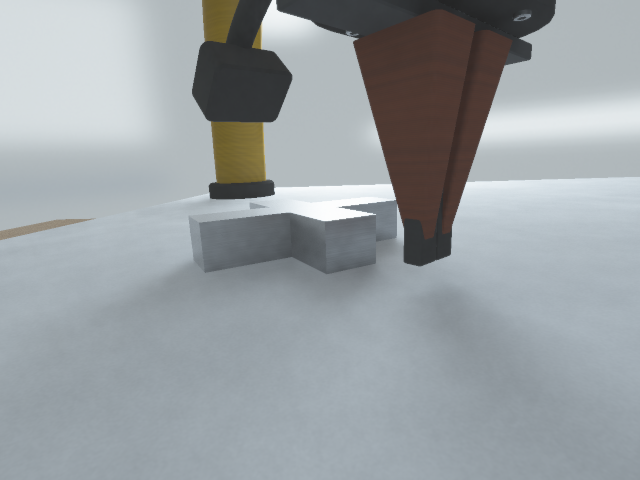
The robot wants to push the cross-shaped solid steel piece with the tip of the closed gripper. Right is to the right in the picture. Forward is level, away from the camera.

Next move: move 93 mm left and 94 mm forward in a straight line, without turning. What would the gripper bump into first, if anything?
The cross-shaped solid steel piece
